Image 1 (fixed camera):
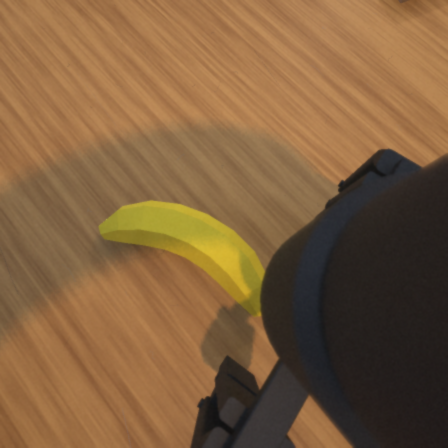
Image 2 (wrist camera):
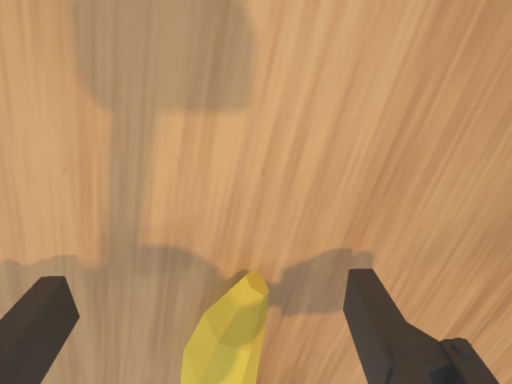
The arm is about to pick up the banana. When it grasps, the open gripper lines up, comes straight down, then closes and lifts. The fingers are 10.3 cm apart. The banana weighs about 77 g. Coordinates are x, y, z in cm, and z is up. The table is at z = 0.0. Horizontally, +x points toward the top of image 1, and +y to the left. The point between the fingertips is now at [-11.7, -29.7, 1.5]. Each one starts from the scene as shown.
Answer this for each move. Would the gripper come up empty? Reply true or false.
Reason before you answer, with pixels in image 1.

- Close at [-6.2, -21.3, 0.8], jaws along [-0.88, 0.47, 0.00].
Open fingertips: [126, 282] and [198, 162]
Their height above the table: 0.8 cm
Way in: clear.
The fingers overlap it by 2.2 cm from their tips.
Width at the pads: 3.8 cm
Once gripped, the pads press on it head-on.
Weight: about 77 g
Center of mass: [192, 243], 2.8 cm horizontally from the middle of where it's gripped
The pads can hold that.
Answer: false

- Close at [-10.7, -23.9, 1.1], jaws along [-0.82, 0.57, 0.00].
Open fingertips: [151, 347] and [240, 221]
Their height above the table: 1.1 cm
Way in: clear.
The fingers overlap it by 1.8 cm from their tips.
Width at the pads: 4.0 cm
Once gripped, the pads press on it head-on.
Weight: about 77 g
Center of mass: [192, 243], 1.9 cm horizontally from the middle of where it's gripped
The pads can hold that.
Answer: false

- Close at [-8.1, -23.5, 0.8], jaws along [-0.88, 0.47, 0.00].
Open fingertips: [156, 310] and [226, 185]
Their height above the table: 0.8 cm
Way in: clear.
The fingers overlap it by 2.2 cm from their tips.
Width at the pads: 3.5 cm
Once gripped, the pads press on it head-on.
Weight: about 77 g
Center of mass: [192, 243], 0.6 cm horizontally from the middle of where it's gripped
The pads can hold that.
Answer: false

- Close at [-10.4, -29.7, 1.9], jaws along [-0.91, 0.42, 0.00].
Open fingertips: [253, 352] and [312, 208]
Their height above the table: 1.9 cm
Way in: clear.
The fingers overlap it by 0.3 cm from their tips.
They meet a corner or a slope.
That's too steep for friction to hold.
Answer: true

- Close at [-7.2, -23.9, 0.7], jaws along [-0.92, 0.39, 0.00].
Open fingertips: [169, 299] and [227, 172]
Their height above the table: 0.7 cm
Way in: clear.
The fingers overlap it by 2.3 cm from their tips.
Width at the pads: 3.5 cm
Once gripped, the pads press on it head-on.
Weight: about 77 g
Center of mass: [192, 243], 0.6 cm horizontally from the middle of where it's gripped
The pads can hold that.
Answer: false
